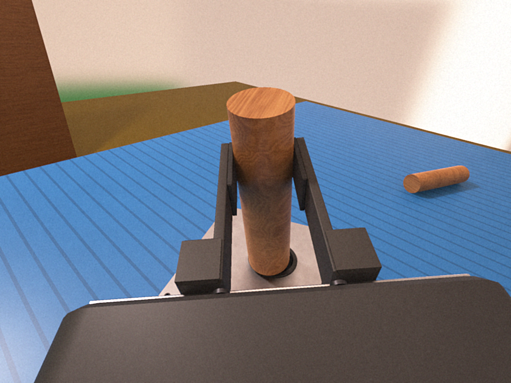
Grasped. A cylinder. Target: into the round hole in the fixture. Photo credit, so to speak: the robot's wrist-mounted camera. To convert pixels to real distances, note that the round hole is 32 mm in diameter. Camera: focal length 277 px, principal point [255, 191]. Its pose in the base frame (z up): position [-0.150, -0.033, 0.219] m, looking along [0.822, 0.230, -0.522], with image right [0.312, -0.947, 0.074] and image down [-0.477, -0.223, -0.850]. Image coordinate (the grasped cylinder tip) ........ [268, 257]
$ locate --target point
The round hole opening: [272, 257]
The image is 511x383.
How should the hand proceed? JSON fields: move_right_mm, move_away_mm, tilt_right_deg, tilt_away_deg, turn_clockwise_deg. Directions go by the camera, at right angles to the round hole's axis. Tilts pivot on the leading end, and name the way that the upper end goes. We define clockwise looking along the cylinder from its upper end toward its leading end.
{"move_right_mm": 2.9, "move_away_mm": 5.4, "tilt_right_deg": 6, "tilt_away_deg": 13, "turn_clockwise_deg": 0}

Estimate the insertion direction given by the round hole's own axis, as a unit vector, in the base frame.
[0.00, 0.00, -1.00]

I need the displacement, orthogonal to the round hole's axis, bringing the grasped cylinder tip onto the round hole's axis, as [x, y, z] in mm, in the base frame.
[5.9, -2.0, 0.0]

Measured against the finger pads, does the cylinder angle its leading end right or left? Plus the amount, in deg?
0.0 degrees

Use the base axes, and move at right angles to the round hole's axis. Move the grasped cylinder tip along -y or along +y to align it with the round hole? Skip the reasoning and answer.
-y

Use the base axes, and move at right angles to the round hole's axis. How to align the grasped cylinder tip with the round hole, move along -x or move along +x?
+x
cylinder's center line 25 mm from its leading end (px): [267, 236]
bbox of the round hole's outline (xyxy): [252, 242, 293, 273]
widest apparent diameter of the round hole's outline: 41 px
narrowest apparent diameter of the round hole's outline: 29 px
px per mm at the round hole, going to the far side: 0.9
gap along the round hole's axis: 5 mm
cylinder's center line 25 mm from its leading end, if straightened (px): [272, 231]
